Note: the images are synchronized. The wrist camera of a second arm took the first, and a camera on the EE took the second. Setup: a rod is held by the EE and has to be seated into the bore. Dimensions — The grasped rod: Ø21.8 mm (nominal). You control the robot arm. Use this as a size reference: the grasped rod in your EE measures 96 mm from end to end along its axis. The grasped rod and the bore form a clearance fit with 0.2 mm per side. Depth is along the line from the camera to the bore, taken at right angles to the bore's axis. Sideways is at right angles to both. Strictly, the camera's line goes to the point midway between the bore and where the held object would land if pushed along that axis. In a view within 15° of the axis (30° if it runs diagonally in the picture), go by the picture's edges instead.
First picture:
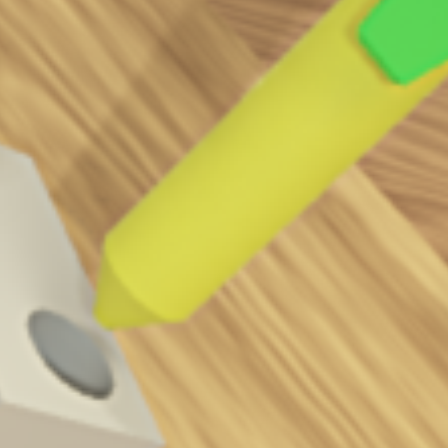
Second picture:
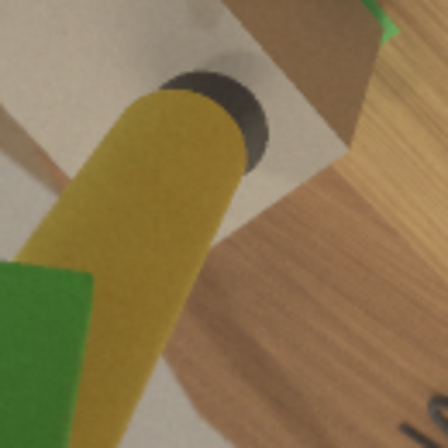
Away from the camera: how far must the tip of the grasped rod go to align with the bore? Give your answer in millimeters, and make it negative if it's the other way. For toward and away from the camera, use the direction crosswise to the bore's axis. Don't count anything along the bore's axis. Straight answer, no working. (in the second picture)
+5
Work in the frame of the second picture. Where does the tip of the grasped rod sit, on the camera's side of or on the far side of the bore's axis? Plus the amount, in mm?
5 mm to the camera's side
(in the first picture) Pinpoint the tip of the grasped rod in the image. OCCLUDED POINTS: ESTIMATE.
(102, 320)
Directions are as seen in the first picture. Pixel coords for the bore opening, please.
(71, 354)
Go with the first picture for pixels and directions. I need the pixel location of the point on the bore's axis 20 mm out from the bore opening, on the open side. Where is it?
(140, 287)
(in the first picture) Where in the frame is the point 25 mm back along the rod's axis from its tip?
(190, 235)
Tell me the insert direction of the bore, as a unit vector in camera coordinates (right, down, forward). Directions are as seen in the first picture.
[-0.66, 0.56, 0.51]
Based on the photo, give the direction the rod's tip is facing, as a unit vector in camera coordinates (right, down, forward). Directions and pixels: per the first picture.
[-0.66, 0.56, 0.51]
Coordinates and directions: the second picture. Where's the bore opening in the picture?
(206, 129)
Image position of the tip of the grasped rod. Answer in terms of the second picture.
(198, 118)
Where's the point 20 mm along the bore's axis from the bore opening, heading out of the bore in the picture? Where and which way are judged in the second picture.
(177, 180)
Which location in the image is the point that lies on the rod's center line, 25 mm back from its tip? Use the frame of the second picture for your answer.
(158, 186)
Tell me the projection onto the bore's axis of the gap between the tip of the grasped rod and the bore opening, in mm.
7
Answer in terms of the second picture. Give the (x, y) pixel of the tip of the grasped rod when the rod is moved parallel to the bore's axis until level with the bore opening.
(209, 101)
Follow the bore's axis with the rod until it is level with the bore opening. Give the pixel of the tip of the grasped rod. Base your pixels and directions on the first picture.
(78, 343)
